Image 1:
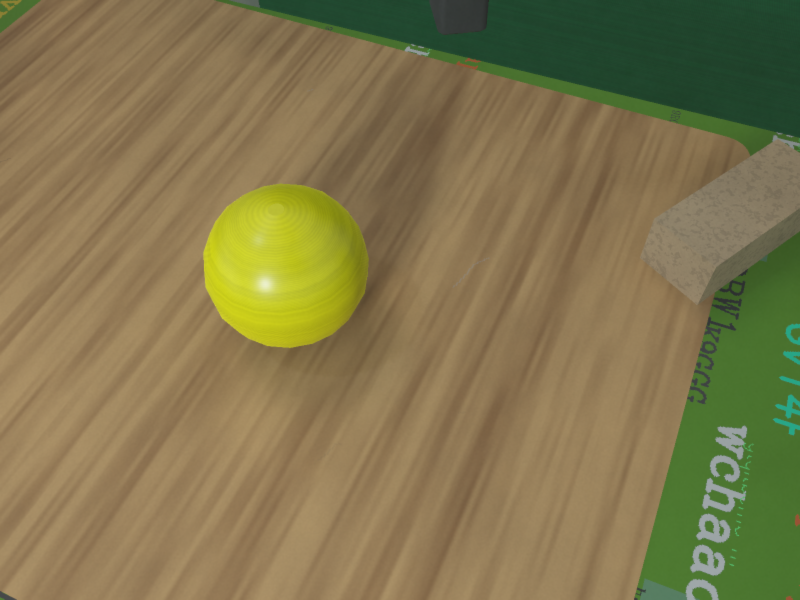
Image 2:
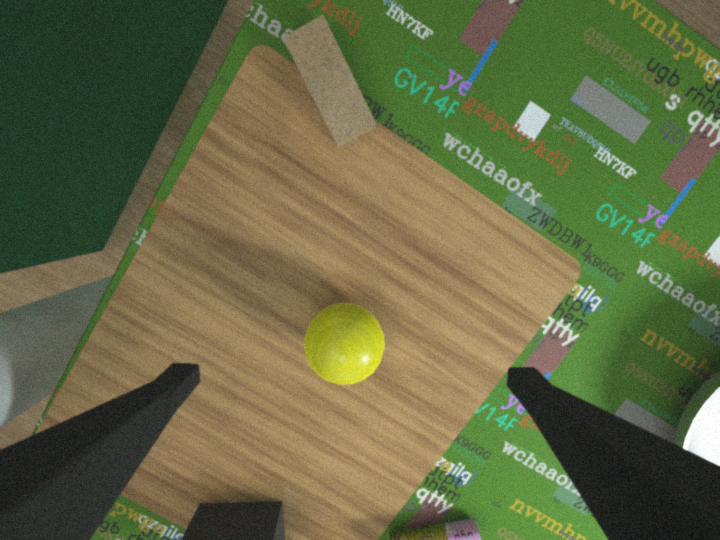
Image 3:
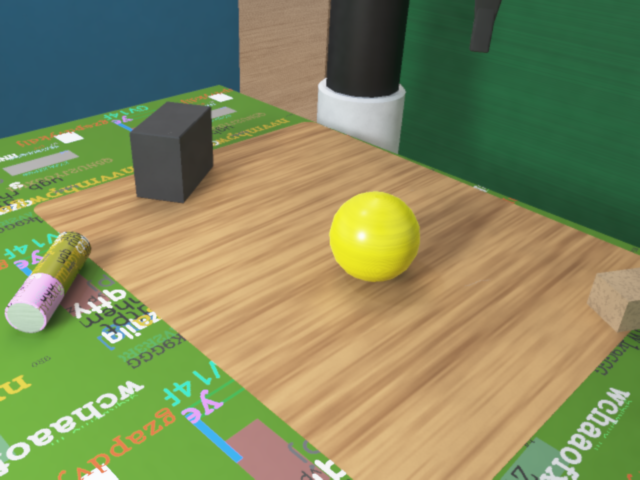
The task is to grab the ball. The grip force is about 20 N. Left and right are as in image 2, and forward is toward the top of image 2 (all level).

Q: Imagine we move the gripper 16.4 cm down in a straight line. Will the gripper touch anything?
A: Yes.
